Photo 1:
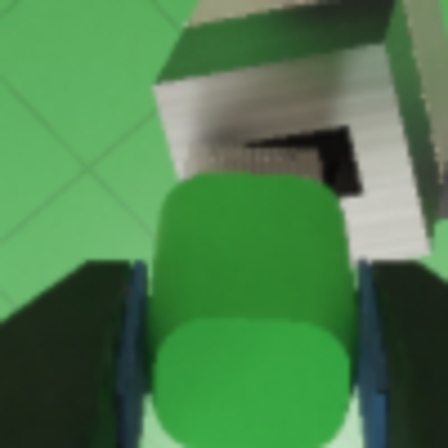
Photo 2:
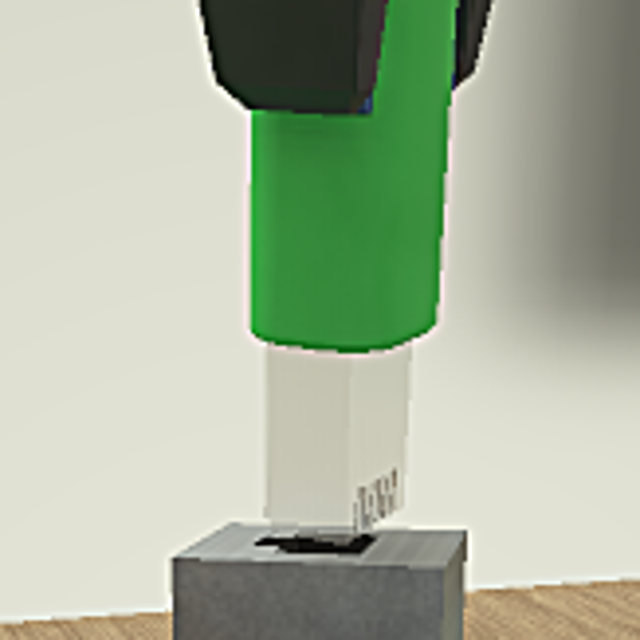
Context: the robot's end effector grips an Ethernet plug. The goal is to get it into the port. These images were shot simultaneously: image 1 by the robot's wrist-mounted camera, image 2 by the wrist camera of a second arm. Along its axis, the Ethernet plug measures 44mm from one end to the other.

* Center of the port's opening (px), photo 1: [292, 171]
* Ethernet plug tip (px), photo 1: [251, 181]
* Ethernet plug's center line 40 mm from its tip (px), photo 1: [251, 364]
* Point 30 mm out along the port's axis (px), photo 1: [239, 324]
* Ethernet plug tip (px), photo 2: [337, 522]
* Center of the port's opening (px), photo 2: [328, 543]
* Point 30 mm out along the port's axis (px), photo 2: [334, 133]
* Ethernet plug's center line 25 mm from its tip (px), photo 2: [349, 193]
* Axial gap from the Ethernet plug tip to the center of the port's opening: 0.0013 m
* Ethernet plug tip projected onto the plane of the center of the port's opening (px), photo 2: [337, 537]
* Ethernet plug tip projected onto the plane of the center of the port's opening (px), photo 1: [253, 175]
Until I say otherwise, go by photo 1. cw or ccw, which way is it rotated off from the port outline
cw
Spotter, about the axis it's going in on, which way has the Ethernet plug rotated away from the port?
Clockwise
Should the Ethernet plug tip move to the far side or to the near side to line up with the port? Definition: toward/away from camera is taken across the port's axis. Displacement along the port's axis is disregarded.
Near side
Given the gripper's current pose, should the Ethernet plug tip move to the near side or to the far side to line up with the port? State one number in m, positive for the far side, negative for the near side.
-0.0018
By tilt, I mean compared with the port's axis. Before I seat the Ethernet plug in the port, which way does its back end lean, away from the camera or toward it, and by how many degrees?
Toward the camera, by 7 degrees.
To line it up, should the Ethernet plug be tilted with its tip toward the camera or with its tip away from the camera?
Tilt it 7° with its tip toward the camera.
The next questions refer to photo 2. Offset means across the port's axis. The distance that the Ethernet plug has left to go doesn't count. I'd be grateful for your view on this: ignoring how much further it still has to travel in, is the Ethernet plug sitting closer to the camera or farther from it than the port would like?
farther
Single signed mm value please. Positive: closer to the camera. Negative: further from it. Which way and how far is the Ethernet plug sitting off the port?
-3.6
